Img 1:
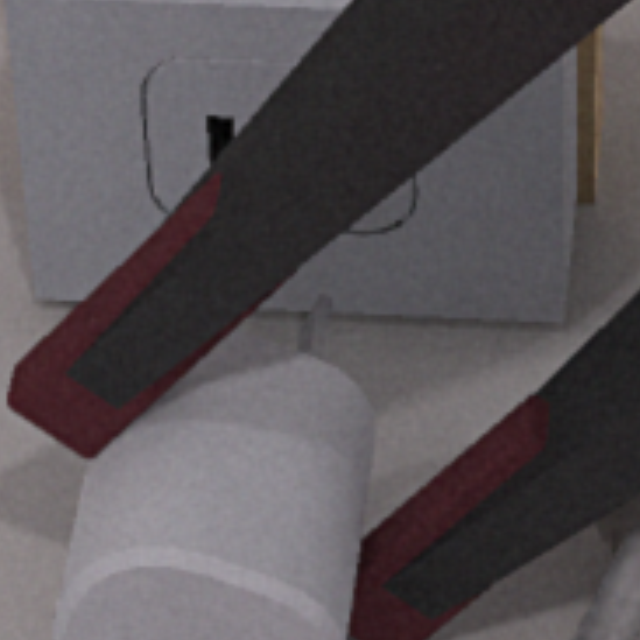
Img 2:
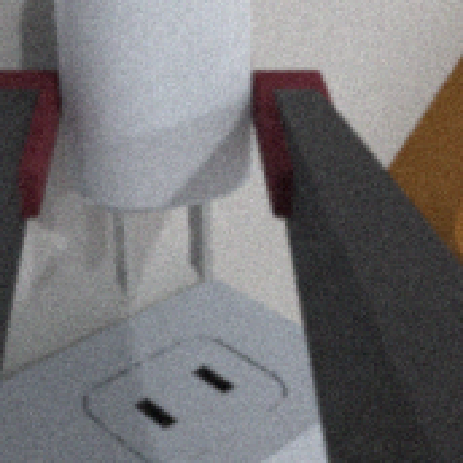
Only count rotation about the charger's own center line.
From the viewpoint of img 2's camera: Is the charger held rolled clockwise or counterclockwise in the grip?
counterclockwise
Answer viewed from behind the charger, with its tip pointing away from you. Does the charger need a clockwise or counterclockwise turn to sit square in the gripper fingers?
clockwise
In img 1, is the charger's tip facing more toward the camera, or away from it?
away
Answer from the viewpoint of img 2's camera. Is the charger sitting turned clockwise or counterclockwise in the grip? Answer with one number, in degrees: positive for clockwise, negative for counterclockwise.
-18
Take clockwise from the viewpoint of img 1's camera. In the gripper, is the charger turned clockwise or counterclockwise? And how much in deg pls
counterclockwise, 18 degrees
